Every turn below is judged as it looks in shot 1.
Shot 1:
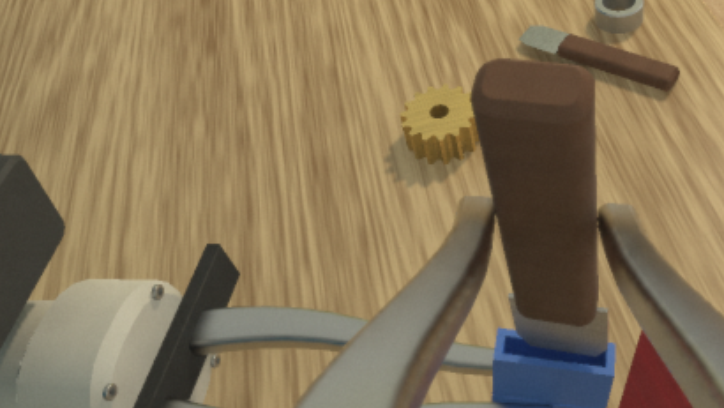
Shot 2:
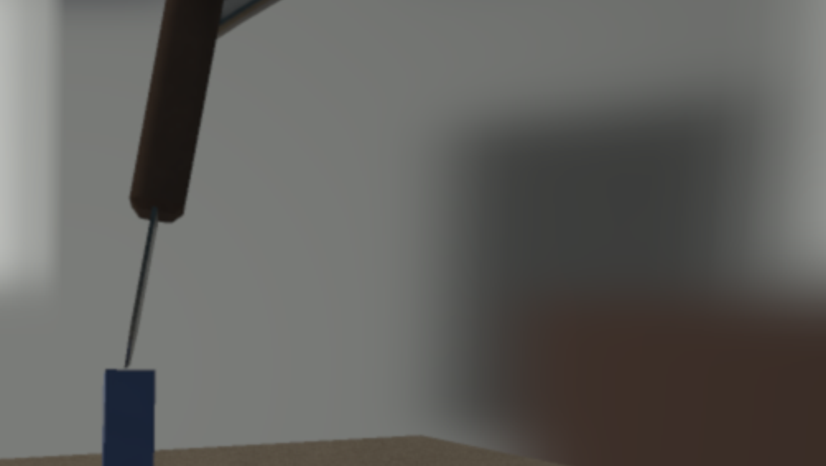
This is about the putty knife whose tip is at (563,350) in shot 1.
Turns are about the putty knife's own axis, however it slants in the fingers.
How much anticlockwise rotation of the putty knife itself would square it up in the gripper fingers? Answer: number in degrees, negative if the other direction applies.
+8

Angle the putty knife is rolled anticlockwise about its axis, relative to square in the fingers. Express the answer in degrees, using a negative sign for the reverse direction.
-8
